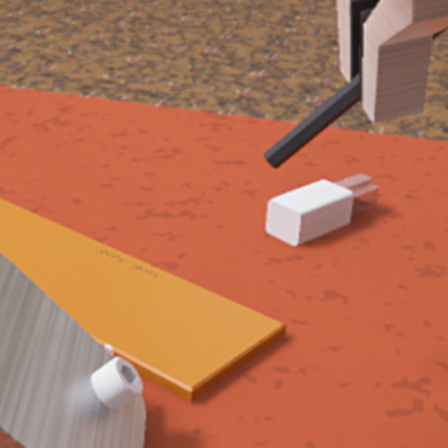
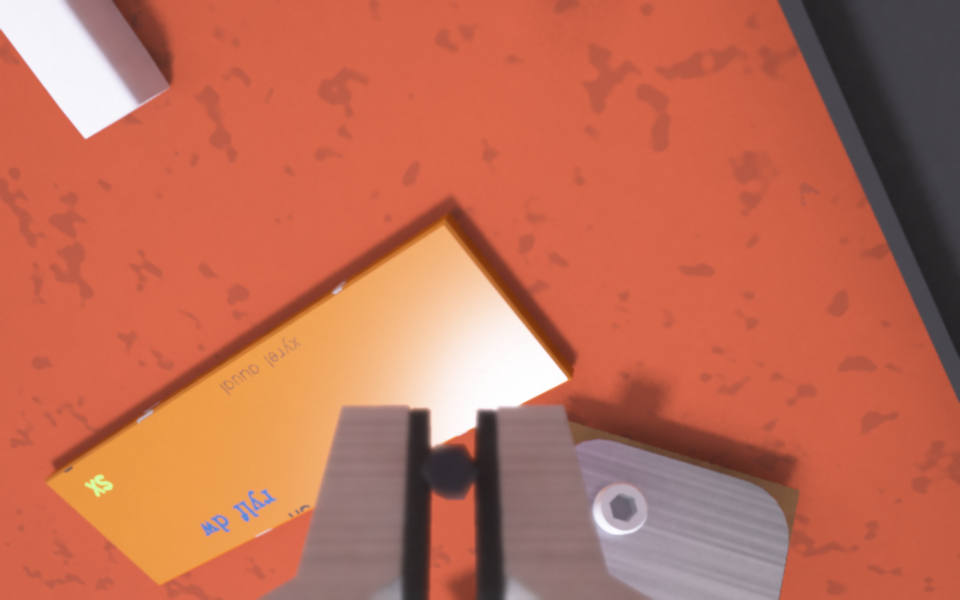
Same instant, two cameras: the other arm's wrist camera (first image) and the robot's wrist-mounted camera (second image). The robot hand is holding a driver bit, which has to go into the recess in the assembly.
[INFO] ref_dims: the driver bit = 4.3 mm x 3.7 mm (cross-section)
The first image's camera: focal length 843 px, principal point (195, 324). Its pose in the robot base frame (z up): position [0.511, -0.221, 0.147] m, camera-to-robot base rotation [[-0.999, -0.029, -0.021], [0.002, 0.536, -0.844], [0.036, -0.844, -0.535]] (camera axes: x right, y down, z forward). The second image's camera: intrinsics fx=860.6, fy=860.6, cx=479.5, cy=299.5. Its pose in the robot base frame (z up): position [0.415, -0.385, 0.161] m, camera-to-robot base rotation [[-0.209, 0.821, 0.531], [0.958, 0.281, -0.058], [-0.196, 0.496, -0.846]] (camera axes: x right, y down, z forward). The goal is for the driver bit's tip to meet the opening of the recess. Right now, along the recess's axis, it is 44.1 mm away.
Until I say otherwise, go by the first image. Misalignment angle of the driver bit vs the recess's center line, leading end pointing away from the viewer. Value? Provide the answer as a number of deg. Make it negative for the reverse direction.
1.5
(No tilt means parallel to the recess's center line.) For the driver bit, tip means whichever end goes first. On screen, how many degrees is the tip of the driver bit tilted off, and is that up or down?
2.4°, down
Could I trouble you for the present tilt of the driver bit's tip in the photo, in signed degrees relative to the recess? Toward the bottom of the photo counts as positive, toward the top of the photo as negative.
+2.4°
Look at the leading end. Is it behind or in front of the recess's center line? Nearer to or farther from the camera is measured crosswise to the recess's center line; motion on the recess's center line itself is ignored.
behind
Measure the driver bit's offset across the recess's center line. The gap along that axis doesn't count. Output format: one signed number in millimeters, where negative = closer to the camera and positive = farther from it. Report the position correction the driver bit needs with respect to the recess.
-23.1
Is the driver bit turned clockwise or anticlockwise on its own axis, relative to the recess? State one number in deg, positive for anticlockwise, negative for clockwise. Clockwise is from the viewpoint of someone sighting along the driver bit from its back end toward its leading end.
17.0
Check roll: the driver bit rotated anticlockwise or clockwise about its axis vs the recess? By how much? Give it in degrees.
anticlockwise, 17.0 deg
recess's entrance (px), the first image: (129, 375)
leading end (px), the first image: (269, 162)
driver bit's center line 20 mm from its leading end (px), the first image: (346, 98)
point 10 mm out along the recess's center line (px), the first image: (166, 348)
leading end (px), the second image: (455, 484)
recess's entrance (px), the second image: (623, 507)
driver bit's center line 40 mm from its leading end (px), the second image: (451, 471)
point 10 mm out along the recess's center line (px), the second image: (634, 504)
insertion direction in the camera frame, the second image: [-0.02, 0.28, 0.96]
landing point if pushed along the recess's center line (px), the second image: (456, 503)
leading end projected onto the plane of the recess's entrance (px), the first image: (113, 280)
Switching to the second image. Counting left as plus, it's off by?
29.5 mm
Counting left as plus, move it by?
-29.5 mm
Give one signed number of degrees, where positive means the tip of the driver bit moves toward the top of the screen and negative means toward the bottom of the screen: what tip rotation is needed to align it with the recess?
-2.8
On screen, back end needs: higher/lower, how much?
Higher, 2.8°
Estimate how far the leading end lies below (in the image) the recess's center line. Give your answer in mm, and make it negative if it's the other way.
-0.6
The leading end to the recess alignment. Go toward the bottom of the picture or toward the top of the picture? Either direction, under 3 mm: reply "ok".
ok
